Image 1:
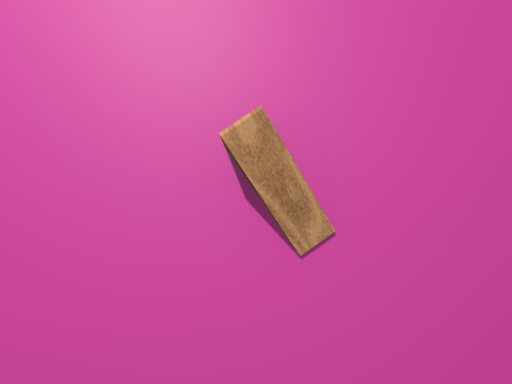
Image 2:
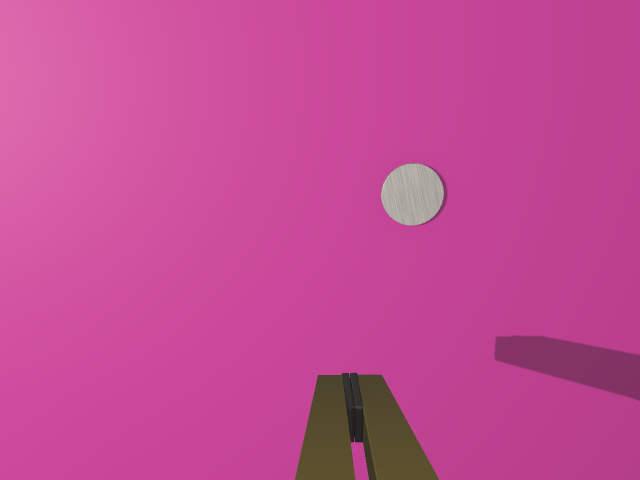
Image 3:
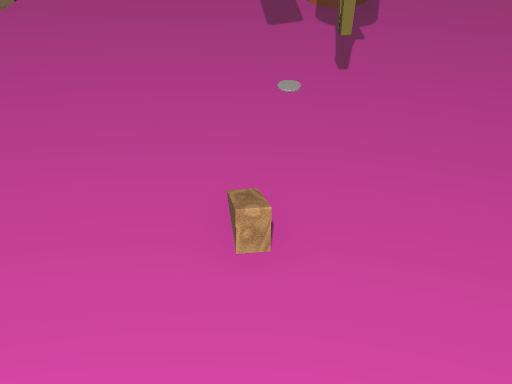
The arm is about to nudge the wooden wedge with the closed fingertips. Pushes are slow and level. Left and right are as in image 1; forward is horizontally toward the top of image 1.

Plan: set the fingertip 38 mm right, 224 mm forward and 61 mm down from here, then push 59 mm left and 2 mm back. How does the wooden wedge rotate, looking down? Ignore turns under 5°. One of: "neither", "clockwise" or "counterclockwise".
clockwise
